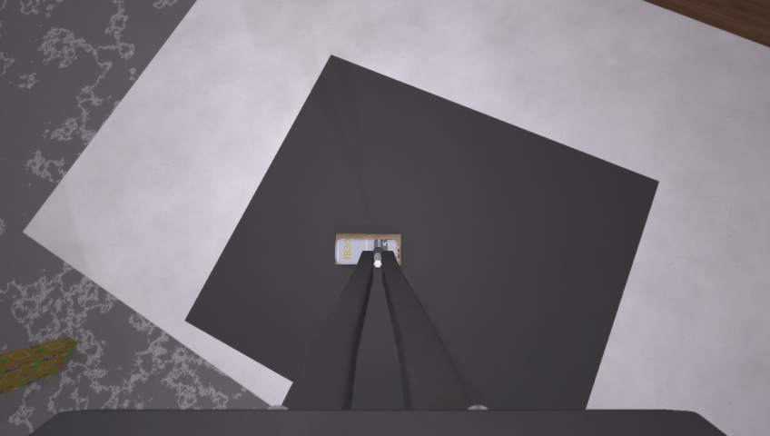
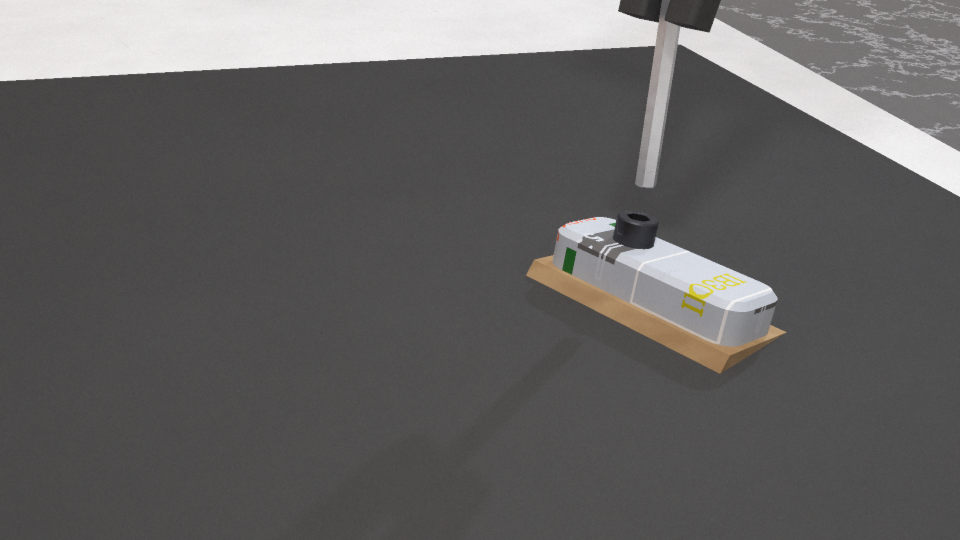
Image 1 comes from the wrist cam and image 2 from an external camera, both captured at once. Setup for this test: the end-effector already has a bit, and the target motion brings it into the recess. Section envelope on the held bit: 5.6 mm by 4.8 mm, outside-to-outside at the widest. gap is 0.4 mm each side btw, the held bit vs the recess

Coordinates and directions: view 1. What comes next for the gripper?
Tilt the bit's tail end 3 deg left and 2 deg toward the bottom of the picture, pivoting on its leading end. Roll it 21 deg clockwise, as seen from its tail end. Then guide it straight in.
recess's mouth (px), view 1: (378, 254)
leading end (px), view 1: (377, 255)
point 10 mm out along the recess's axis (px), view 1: (377, 255)
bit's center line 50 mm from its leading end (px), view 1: (377, 263)
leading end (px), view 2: (645, 185)
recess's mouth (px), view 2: (638, 217)
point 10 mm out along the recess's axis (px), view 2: (646, 181)
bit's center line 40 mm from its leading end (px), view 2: (669, 28)
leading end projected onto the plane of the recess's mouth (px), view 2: (638, 217)
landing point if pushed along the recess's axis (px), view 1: (378, 254)
